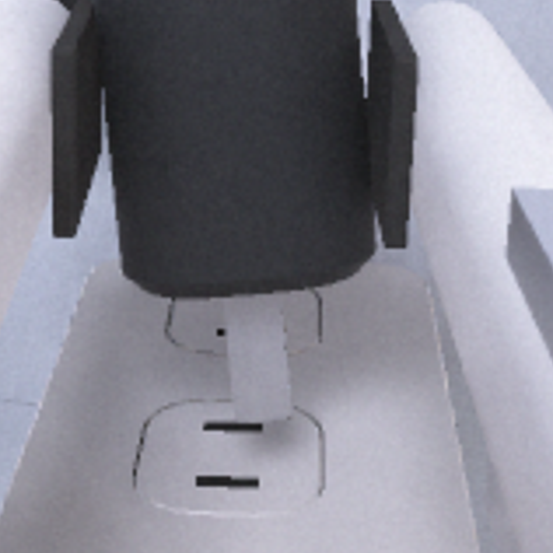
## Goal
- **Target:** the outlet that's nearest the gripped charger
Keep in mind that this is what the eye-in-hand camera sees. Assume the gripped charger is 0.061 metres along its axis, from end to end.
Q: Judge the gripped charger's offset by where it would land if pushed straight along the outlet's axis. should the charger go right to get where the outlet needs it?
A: no
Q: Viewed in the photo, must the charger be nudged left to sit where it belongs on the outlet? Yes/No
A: Yes
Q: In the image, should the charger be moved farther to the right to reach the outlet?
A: No
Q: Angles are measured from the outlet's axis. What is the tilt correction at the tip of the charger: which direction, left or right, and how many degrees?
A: Left, 6°
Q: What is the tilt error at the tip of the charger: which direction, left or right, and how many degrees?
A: Right, 6°
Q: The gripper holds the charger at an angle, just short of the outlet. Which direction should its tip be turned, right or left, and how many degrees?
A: Left, 6 degrees
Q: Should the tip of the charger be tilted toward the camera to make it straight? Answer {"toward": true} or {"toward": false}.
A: {"toward": false}
